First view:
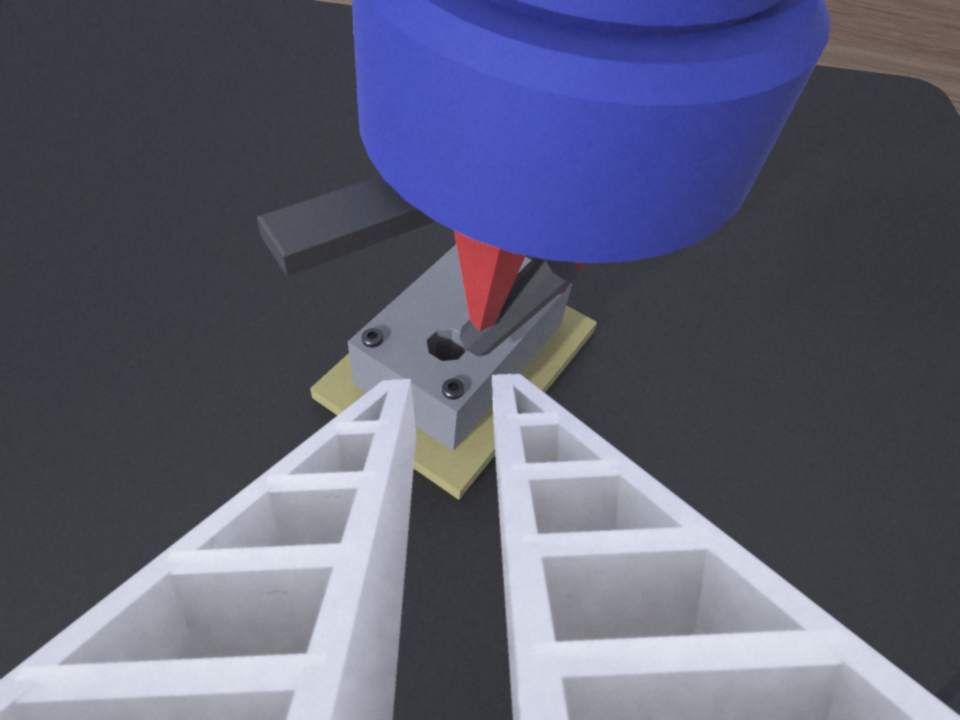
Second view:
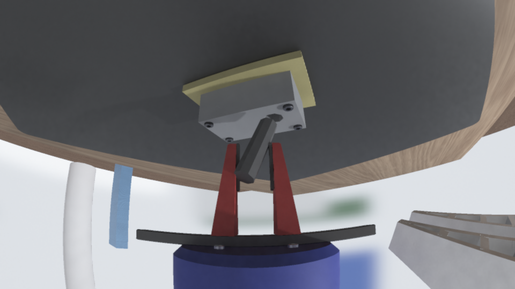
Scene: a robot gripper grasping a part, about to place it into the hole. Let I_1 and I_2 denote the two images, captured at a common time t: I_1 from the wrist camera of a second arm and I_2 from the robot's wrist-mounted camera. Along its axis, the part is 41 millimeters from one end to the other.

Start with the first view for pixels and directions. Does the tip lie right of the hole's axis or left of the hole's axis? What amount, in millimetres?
right, 8.6 mm
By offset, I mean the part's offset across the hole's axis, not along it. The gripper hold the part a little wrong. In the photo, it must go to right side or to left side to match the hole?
Left side
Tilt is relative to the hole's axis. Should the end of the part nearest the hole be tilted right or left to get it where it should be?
right
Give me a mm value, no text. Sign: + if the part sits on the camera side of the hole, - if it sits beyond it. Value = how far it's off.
4.3
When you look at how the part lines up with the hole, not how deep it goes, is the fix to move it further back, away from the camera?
Yes
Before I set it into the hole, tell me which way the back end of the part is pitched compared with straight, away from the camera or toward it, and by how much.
Toward the camera by 2°
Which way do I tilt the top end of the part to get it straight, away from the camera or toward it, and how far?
Away from the camera, 2 degrees
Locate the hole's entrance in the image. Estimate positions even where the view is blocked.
(447, 344)
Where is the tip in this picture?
(475, 340)
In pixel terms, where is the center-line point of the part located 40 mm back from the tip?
(558, 265)
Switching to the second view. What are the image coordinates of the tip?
(268, 124)
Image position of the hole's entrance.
(273, 118)
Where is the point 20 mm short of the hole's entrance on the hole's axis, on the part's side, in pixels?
(275, 145)
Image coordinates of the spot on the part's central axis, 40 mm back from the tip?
(244, 175)
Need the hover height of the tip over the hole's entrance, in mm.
8.6 mm
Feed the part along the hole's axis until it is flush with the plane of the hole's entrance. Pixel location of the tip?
(267, 112)
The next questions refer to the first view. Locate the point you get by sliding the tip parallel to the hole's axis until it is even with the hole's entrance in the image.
(473, 357)
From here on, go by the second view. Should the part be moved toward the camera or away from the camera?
away from the camera
